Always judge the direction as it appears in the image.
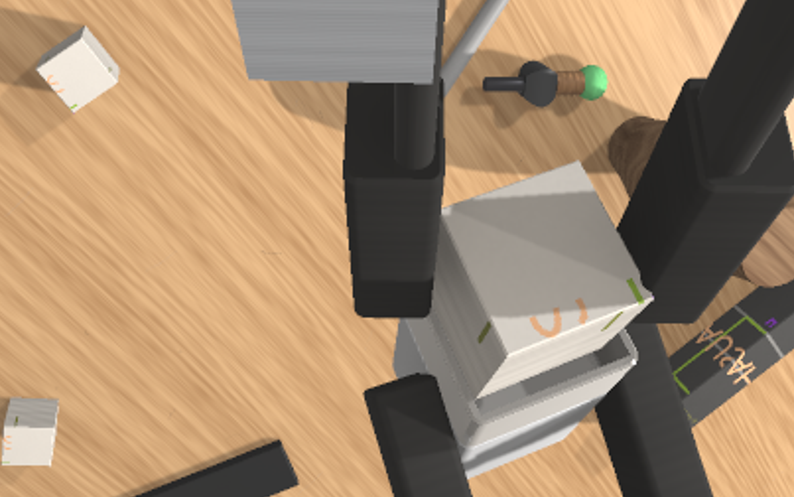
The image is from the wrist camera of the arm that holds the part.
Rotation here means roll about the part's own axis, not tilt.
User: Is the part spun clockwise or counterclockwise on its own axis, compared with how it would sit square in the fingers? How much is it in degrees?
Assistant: counterclockwise, 24°

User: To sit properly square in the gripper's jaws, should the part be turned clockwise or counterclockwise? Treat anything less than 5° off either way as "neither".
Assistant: clockwise
